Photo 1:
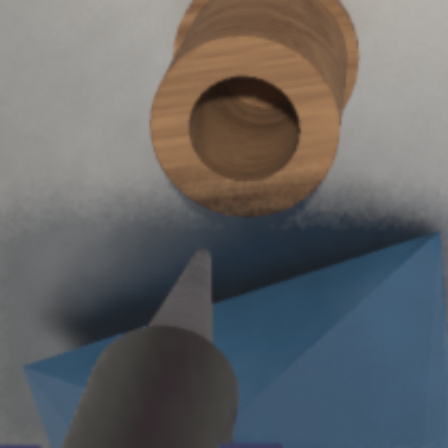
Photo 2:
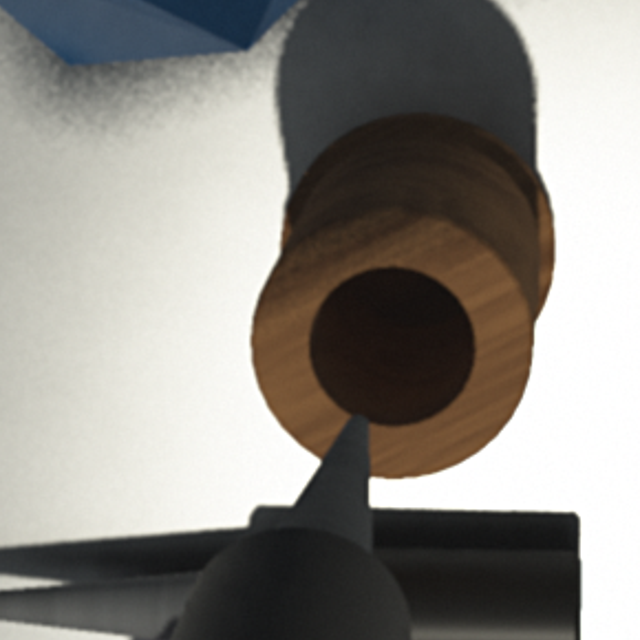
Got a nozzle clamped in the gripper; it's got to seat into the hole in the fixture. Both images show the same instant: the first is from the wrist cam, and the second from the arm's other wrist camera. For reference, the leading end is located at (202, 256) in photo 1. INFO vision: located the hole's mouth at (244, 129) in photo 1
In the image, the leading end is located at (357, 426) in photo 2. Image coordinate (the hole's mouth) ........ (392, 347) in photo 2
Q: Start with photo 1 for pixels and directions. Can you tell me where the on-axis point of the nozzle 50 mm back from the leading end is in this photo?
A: (151, 440)
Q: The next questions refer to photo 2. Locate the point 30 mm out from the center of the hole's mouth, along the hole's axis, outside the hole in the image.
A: (366, 439)
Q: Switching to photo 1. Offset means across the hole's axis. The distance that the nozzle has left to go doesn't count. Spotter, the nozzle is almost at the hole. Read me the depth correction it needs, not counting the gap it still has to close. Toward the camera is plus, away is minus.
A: +4.6 mm
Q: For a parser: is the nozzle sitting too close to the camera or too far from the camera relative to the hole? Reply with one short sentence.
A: It is too far from the camera.
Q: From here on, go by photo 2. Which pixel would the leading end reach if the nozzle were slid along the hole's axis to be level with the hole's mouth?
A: (393, 304)
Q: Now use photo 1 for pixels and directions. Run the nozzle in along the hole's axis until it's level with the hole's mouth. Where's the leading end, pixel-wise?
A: (234, 155)
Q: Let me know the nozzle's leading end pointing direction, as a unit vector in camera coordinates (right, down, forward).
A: [-0.02, -0.27, 0.96]
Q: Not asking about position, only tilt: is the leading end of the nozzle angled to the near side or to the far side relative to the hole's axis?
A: Far side
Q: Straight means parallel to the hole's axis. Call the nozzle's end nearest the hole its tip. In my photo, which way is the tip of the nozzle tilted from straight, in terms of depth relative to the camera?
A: Away from the camera
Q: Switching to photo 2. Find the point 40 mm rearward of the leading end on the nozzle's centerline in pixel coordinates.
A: (297, 631)
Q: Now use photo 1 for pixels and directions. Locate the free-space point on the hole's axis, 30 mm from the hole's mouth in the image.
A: (223, 198)
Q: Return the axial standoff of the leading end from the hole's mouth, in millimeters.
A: 40.0 mm
